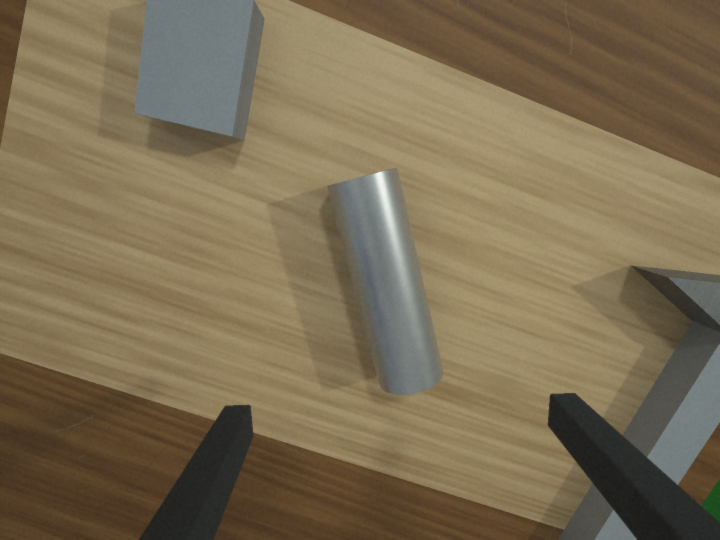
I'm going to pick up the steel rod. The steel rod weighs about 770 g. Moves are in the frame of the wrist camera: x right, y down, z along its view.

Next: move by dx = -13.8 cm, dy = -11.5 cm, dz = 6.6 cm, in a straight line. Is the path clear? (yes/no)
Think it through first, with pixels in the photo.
Path of the gripper's tip: (400, 415) to (48, 79)
Height above the table: 12.5 cm to 3.4 cm
Nothing is in the way.
Answer: yes
